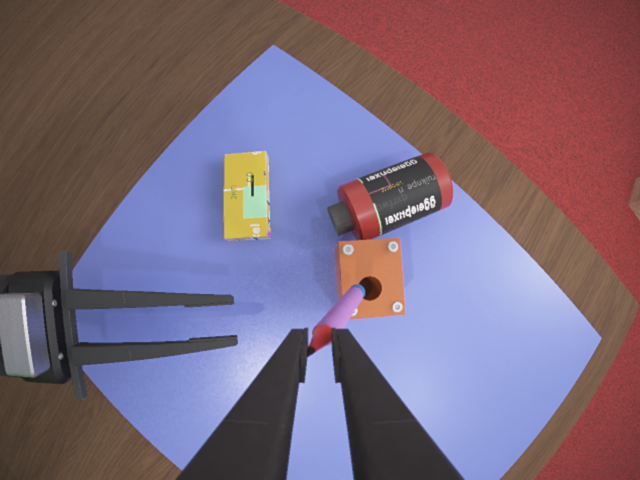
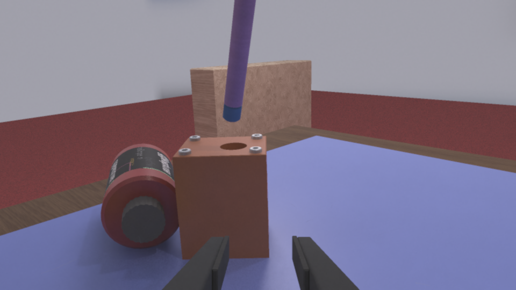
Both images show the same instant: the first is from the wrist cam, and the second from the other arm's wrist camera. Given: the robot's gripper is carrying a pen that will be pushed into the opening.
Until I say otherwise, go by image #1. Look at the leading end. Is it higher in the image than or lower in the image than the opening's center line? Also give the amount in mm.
lower, 1.3 mm

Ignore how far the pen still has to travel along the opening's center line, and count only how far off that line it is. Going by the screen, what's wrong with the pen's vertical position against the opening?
It's low

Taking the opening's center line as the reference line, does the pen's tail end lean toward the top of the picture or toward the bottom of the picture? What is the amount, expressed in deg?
down, 11 degrees

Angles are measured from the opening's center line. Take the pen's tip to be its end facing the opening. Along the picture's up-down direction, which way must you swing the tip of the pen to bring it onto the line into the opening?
Downward

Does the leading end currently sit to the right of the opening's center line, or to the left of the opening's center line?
left

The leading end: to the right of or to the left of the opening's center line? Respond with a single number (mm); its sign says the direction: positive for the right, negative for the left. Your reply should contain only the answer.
-9.8
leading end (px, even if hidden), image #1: [357, 291]
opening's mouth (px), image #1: [369, 288]
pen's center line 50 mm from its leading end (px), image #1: [336, 319]
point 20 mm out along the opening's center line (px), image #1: [375, 289]
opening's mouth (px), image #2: [233, 146]
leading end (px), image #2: [231, 118]
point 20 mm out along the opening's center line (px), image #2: [231, 110]
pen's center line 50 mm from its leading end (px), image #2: [242, 21]
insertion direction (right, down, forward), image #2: [0.03, 0.96, 0.26]
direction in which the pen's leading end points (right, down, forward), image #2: [-0.14, 0.84, 0.53]
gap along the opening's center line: 17.5 mm
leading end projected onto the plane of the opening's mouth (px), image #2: [233, 151]
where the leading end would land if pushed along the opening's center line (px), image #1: [354, 290]
